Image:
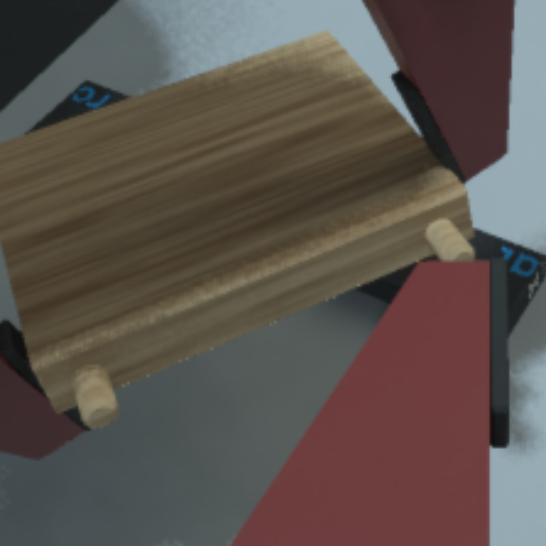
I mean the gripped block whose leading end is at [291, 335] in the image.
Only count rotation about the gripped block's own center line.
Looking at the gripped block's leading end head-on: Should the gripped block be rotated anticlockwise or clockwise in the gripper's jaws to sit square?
Anticlockwise
